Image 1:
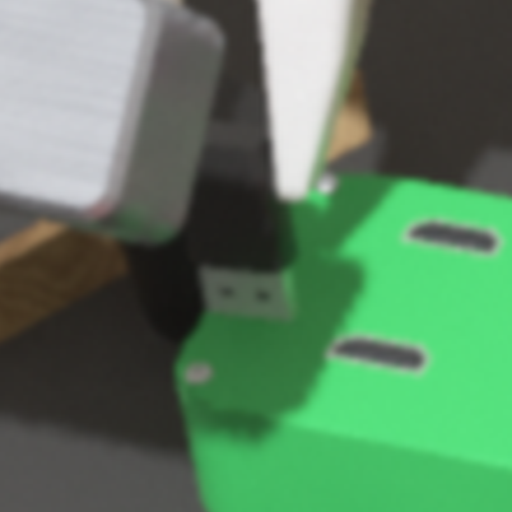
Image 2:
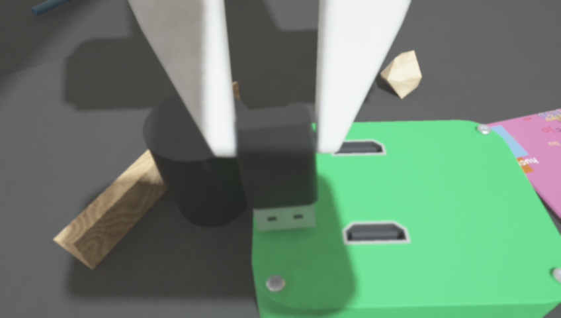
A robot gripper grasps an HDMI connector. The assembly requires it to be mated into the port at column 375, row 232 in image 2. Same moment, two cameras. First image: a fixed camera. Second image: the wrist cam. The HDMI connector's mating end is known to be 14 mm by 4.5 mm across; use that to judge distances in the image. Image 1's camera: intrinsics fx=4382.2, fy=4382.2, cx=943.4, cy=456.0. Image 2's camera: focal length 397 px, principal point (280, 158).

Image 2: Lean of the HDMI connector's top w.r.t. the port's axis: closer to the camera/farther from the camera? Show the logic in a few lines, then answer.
Tip at (286, 222)
30 mm back along its center line: (272, 122)
If it were straight, that would be at (285, 133)
The difference has a component of 10.2 px farther from the camera
At about 3.61 px/mm, that's 10.2 / 3.61 = 2.8 mm
Its top leans asin(2.8 / 30) = 5° that way, so its tip points closer to the camera
Answer: Farther
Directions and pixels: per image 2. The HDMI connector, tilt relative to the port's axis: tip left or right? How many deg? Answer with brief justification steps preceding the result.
Tip at (286, 222)
30 mm back along its center line: (272, 122)
If it were straight, that would be at (285, 133)
The difference has a component of 15.9 px left
At about 5.1 px/mm, that's 15.9 / 5.1 = 3.1 mm
Its top leans asin(3.1 / 30) = 6° that way, so its tip points right
Answer: 6 degrees right
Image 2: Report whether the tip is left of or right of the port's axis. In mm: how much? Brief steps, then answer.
Tip at (286, 222), port at (375, 232)
Gap along the axis ≈ 1.9 mm
Pushed straight in, it lands at (286, 226)
Its miss has a component of 88.8 px left
Scale that way ≈ 4.09 px/mm
Offset = 88.8 / 4.09 = 21.7 mm
Answer: 21.7 mm left
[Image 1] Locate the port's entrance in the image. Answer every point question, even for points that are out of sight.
(381, 352)
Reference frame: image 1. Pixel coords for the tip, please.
(256, 309)
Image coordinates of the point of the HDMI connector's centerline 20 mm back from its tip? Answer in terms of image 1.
(234, 198)
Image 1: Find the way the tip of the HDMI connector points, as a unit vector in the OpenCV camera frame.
[0.08, 0.82, 0.56]
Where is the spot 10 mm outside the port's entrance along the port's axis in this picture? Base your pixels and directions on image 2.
(382, 208)
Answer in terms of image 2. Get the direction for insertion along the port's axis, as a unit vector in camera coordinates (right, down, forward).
[0.02, 0.68, 0.73]
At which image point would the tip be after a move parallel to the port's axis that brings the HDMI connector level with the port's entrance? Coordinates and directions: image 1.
(257, 318)
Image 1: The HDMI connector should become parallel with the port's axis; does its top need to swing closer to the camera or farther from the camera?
Closer
